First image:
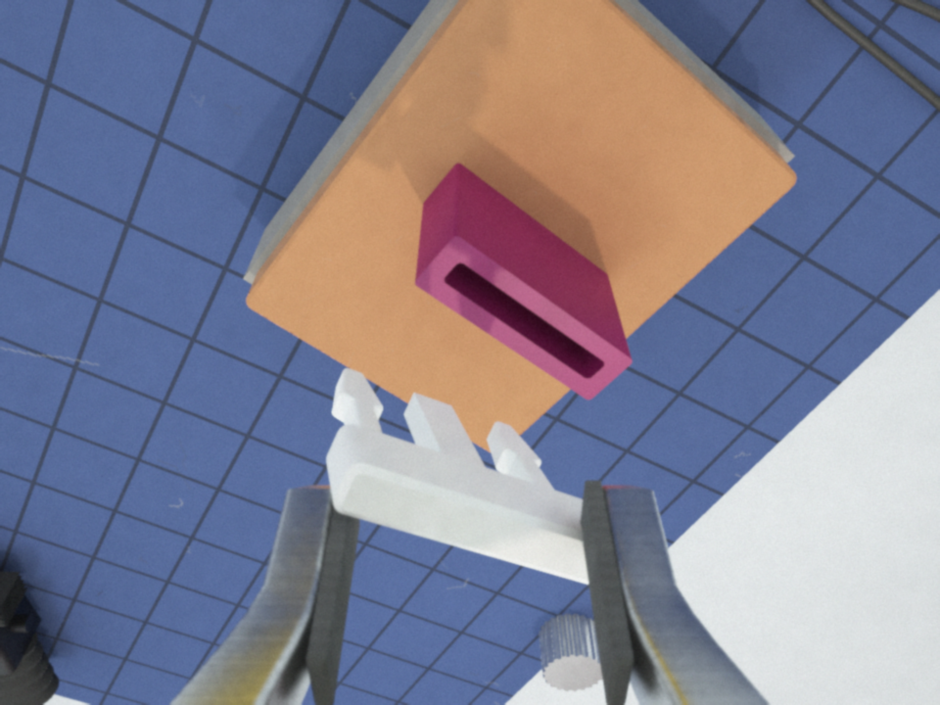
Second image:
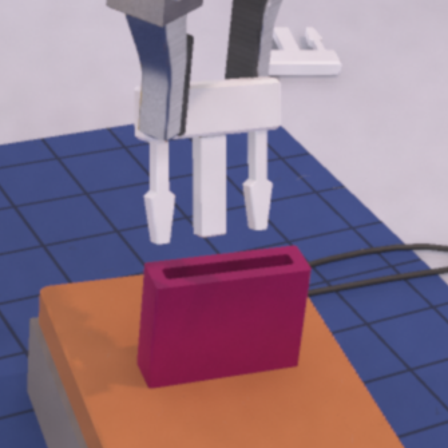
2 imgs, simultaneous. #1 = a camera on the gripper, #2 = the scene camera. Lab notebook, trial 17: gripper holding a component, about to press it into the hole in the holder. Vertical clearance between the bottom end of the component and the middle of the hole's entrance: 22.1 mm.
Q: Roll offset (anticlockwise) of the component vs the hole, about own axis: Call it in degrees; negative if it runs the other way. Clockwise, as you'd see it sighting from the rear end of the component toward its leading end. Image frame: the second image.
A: 11.1
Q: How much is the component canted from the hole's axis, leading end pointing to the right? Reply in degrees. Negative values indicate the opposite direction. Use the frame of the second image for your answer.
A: 6.2
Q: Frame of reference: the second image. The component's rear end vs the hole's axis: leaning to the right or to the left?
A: Left
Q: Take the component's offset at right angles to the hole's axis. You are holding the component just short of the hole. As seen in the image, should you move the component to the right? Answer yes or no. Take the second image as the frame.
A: Yes
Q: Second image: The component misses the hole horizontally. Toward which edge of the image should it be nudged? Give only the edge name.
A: right
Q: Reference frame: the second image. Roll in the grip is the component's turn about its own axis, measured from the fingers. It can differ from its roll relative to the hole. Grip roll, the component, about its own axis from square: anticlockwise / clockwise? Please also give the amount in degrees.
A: Clockwise, 25.7 degrees
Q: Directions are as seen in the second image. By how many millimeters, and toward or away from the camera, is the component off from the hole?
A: 18.7 mm toward the camera.
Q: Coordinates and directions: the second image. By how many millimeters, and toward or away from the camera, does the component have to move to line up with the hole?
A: 18.7 mm away from the camera.
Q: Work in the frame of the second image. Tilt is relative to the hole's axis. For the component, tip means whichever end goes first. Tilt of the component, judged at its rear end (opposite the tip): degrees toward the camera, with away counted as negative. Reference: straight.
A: -19.4°
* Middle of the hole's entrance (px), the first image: (527, 323)
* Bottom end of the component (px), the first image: (427, 408)
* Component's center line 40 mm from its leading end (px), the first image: (482, 523)
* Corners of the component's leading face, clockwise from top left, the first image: (344, 367), (513, 426), (502, 447), (334, 389)
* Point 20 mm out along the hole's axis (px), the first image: (533, 384)
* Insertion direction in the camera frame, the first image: [0.00, -0.58, 0.82]
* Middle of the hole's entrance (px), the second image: (228, 266)
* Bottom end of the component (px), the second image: (210, 234)
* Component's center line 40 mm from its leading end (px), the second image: (208, 89)
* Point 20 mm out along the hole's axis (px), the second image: (235, 208)
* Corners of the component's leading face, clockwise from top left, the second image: (149, 241), (259, 225), (267, 228), (157, 244)
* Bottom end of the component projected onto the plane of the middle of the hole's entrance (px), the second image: (203, 301)
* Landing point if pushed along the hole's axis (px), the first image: (431, 340)
